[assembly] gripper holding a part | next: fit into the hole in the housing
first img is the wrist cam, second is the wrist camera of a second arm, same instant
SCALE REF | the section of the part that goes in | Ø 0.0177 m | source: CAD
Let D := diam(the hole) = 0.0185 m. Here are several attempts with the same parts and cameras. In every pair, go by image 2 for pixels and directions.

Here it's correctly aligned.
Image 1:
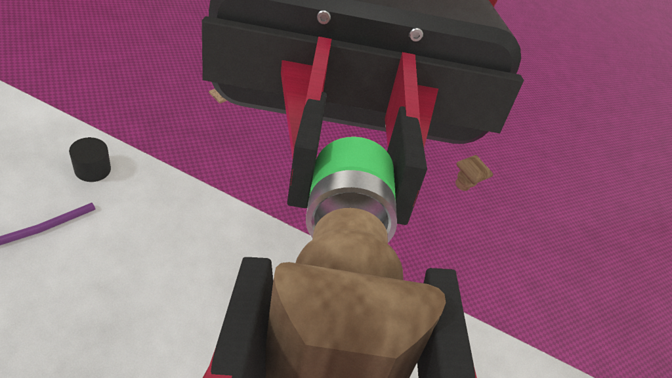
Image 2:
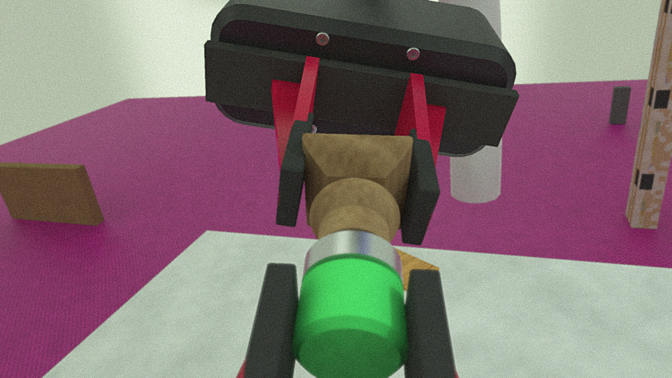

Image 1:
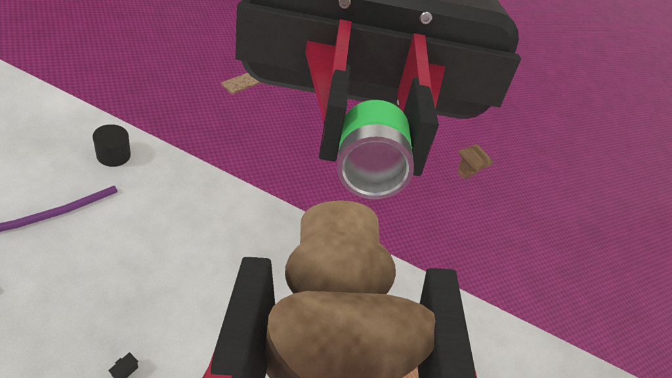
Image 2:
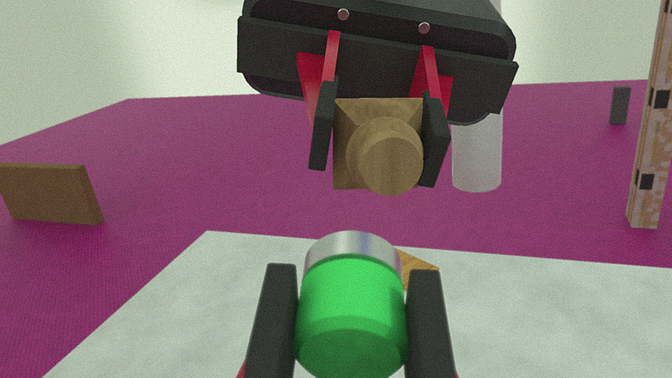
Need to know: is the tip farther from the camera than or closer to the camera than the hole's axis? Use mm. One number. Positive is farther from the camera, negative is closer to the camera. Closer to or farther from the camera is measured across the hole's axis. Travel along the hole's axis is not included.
-5.9

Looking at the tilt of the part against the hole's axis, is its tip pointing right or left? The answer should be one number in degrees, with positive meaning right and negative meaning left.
8

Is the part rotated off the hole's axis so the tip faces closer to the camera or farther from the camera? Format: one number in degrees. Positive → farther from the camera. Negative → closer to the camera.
-19
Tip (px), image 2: (392, 167)
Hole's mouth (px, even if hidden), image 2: (352, 266)

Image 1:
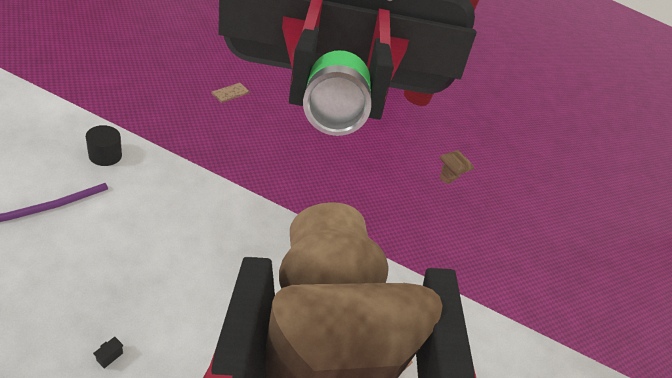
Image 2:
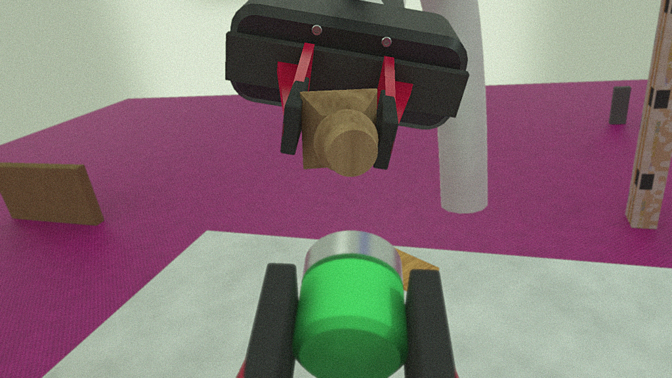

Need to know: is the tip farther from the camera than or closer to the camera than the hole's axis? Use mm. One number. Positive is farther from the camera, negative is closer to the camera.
5.7

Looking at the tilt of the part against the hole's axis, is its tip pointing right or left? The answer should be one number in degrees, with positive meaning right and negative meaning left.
12

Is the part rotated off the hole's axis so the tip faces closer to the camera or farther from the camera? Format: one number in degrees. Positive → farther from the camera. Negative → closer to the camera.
-13
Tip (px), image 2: (352, 153)
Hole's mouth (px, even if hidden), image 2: (352, 266)

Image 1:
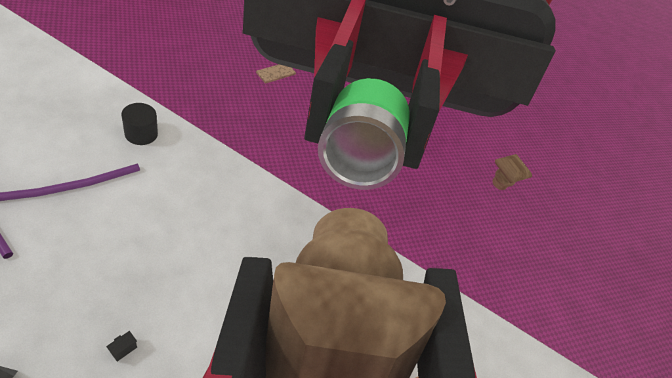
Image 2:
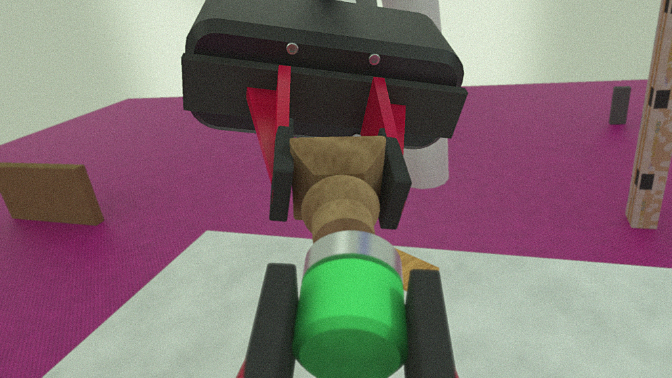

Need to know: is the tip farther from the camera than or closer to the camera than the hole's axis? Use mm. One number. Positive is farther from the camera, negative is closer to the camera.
10.2

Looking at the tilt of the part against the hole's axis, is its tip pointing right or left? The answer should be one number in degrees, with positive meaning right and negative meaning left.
7

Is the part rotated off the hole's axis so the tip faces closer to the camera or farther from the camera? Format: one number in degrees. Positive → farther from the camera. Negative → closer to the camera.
1
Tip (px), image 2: (344, 240)
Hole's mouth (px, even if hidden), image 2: (352, 266)

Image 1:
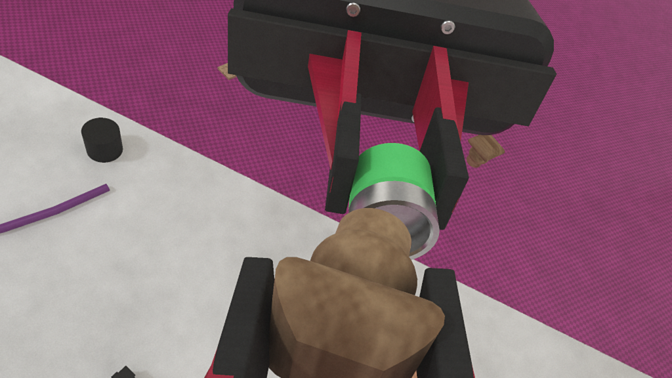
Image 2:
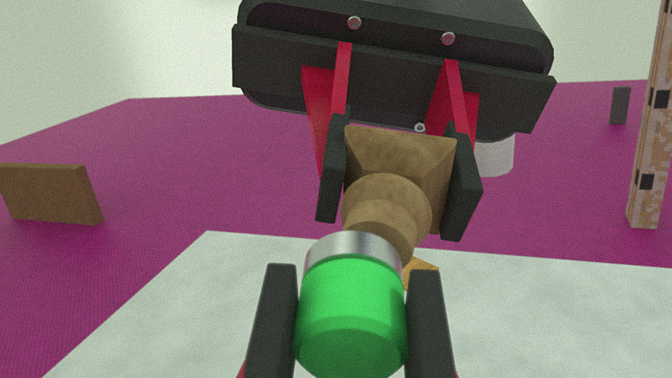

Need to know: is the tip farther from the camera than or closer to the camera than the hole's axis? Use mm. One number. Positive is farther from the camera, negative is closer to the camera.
-2.2

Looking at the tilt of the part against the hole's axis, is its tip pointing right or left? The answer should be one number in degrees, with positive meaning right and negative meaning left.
-12

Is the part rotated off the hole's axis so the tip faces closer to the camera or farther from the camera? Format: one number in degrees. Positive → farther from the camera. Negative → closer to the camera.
-1
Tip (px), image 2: (375, 248)
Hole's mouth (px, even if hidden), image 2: (352, 266)

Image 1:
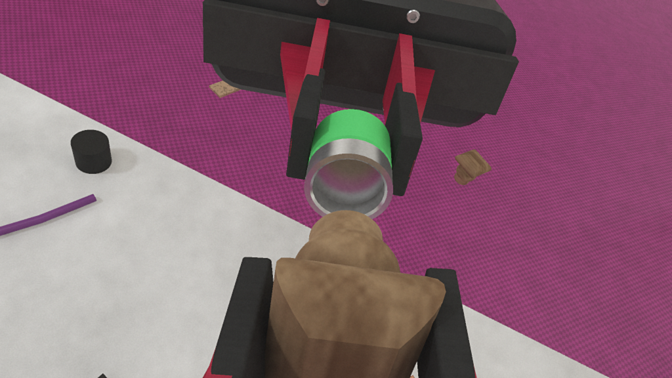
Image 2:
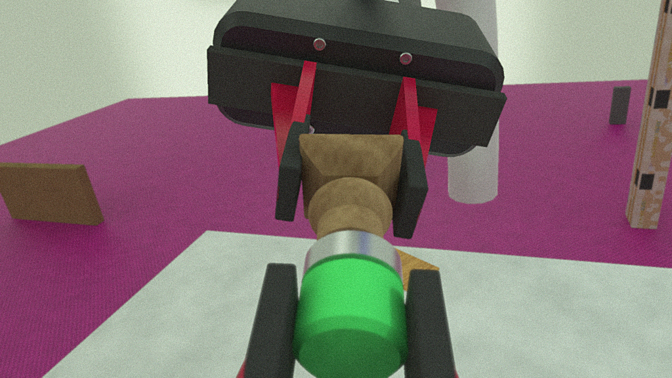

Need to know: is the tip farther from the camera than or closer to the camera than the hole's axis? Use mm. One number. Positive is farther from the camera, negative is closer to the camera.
5.7

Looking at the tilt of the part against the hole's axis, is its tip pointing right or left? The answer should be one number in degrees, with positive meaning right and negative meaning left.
2

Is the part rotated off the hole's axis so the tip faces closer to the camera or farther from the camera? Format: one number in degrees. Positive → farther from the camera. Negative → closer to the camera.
4
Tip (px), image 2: (350, 249)
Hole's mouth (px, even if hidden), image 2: (352, 266)
